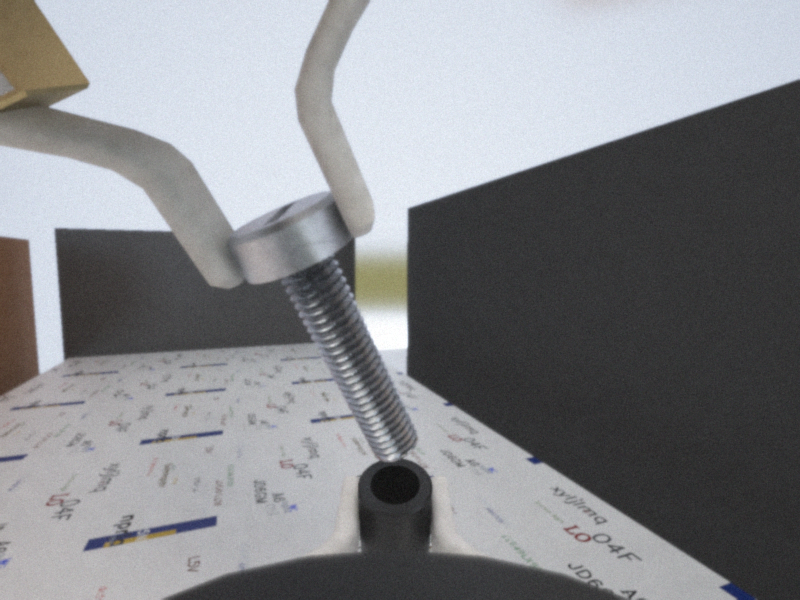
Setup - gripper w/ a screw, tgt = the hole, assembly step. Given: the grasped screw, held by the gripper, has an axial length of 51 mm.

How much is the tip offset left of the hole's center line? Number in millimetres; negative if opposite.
-0.2

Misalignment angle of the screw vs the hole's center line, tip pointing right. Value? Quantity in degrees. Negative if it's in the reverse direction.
21
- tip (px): [396, 444]
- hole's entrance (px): [395, 483]
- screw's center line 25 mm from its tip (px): [346, 345]
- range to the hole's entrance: 10.0 cm
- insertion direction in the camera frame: [0.00, 0.91, 0.41]
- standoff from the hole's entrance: 10.9 mm
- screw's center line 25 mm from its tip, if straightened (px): [396, 336]
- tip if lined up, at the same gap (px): [395, 444]
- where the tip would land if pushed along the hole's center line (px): [396, 483]
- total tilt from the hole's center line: 21°
